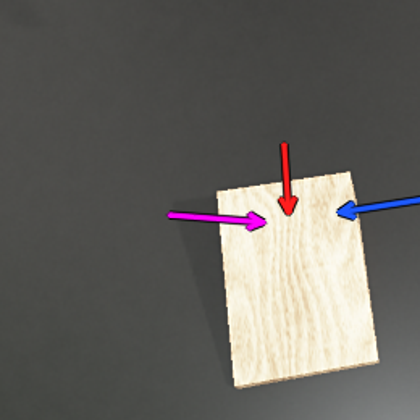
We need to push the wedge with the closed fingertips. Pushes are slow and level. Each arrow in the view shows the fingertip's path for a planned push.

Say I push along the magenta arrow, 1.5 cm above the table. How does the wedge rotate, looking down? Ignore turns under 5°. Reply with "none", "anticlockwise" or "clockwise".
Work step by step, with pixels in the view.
The push goes from [170, 215] to [262, 222].
In the view, it goes mostly right.
The center of mass is at [296, 259]. Projected to the push's height, it's at [292, 248].
The push's line passes above the center of mass.
Pushing right, above the center of mass, turns it clockwise.
Answer: clockwise
